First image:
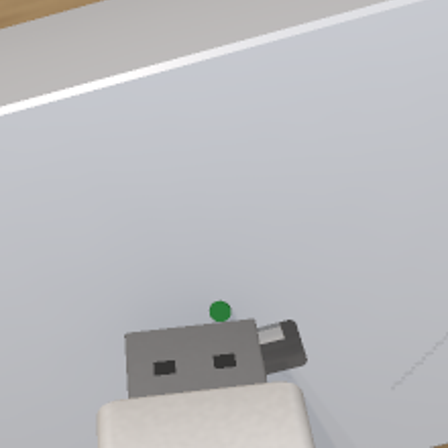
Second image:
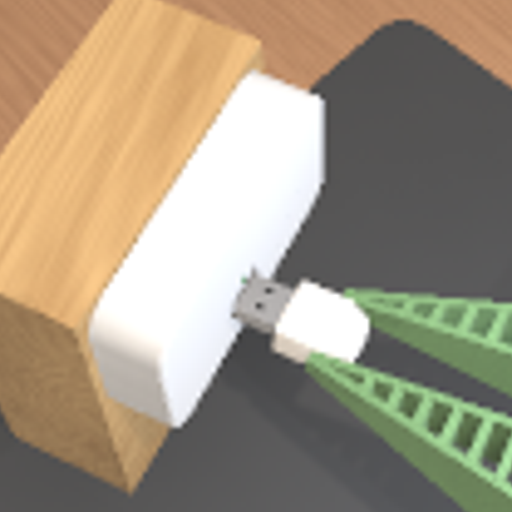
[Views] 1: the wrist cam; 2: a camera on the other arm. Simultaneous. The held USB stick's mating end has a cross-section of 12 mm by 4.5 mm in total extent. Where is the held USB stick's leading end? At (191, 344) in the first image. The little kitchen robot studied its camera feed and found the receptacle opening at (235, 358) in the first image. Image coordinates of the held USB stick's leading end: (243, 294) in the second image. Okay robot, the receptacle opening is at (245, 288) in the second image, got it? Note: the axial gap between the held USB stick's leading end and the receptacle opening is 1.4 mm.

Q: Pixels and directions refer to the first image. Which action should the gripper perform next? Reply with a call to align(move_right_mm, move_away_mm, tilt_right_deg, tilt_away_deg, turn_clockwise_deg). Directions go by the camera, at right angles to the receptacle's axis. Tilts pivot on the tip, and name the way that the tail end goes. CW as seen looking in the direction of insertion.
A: align(3.9, 2.8, -2, -2, -11)
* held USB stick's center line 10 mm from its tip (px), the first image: (201, 419)
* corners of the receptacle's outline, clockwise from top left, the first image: (162, 352), (294, 318), (308, 364), (177, 397)
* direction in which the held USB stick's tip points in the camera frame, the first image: [-0.04, -0.33, 0.94]
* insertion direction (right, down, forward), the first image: [0.00, -0.30, 0.95]
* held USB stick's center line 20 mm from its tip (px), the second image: (316, 327)
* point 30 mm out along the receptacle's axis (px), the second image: (353, 337)
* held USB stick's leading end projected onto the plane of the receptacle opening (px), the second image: (238, 292)
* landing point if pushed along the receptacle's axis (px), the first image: (191, 335)
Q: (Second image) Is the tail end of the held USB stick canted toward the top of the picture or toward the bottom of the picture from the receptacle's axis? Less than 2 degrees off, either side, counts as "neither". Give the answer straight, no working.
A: neither
